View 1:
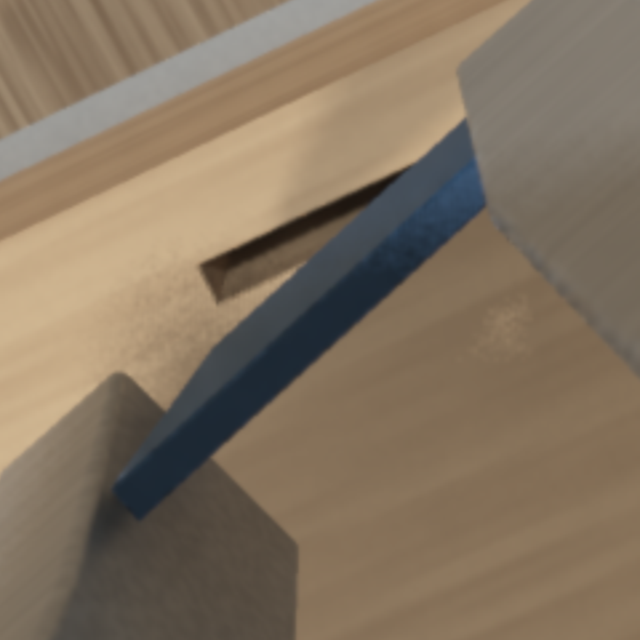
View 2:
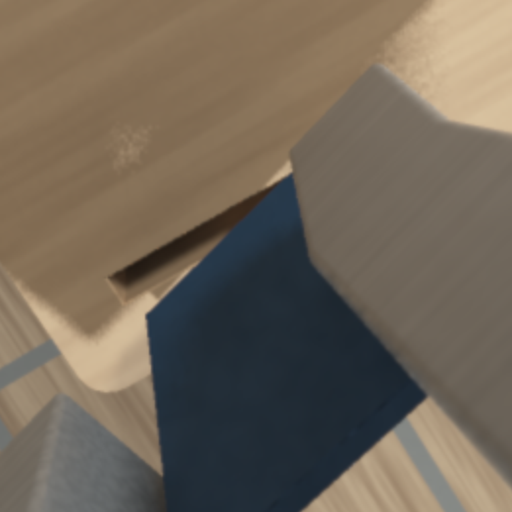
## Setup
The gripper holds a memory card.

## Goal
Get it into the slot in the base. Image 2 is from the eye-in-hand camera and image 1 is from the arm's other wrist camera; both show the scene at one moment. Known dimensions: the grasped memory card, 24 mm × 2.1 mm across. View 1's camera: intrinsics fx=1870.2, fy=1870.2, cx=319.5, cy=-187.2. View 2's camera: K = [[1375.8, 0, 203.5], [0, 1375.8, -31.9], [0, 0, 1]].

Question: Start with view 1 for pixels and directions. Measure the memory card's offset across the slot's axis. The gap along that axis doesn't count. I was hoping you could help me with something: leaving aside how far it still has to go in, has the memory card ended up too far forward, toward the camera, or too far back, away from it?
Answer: back
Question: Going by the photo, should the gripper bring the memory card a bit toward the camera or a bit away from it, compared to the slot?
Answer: A bit toward the camera, 1 mm.
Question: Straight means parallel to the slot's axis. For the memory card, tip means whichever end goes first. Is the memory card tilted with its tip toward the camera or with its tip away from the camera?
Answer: It's tilted 9° with its tip away from the camera.
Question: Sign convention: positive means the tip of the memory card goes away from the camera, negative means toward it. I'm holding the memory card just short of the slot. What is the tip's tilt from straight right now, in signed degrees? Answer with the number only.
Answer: 9
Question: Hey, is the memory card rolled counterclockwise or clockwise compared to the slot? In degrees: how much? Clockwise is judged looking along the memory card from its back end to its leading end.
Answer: counterclockwise, 17 deg
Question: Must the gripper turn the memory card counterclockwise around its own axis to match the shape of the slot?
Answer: no
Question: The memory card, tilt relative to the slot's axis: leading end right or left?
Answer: right
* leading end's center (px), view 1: [359, 235]
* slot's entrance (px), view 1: [375, 206]
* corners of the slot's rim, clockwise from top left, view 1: [199, 265], [534, 107], [553, 146], [218, 303]
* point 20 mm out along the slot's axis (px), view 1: [372, 310]
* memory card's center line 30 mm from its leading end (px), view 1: [311, 330]
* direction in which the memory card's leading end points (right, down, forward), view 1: [0.10, 0.07, 0.99]
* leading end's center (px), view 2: [245, 229]
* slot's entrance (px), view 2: [233, 224]
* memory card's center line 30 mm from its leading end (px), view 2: [304, 468]
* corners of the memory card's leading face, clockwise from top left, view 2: [144, 313], [333, 129], [350, 143], [162, 325]
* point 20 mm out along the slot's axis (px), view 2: [246, 330]
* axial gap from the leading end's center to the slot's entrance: 3 mm
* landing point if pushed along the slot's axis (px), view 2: [243, 214]
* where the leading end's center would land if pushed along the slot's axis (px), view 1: [360, 219]
